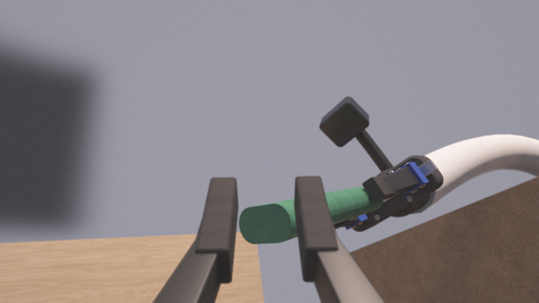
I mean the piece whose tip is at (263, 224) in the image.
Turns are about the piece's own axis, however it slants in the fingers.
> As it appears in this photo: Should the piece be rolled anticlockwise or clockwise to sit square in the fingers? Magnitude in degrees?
anticlockwise, 23°

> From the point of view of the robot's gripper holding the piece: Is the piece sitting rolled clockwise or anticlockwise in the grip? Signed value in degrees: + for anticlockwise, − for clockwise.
23

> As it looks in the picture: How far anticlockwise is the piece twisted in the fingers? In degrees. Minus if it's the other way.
-23

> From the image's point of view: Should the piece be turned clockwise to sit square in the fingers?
no
